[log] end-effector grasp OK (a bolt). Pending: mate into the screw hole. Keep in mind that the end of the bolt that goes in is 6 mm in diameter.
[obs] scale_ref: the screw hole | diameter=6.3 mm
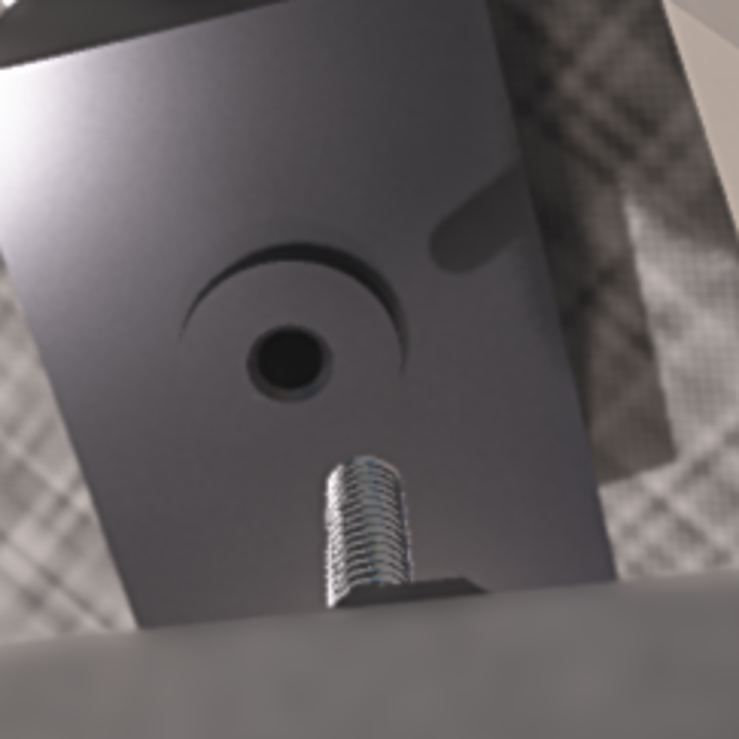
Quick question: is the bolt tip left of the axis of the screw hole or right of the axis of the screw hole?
Right
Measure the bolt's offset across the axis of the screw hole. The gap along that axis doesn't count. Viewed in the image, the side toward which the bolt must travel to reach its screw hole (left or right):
Left
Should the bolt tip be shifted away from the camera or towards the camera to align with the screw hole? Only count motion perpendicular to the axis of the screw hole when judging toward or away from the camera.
Away
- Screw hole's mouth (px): (290,364)
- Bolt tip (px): (365,487)
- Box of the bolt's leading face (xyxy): [327, 454, 402, 520]
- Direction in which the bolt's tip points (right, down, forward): [-0.10, -0.32, 0.94]
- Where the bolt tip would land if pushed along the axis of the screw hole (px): (356,339)
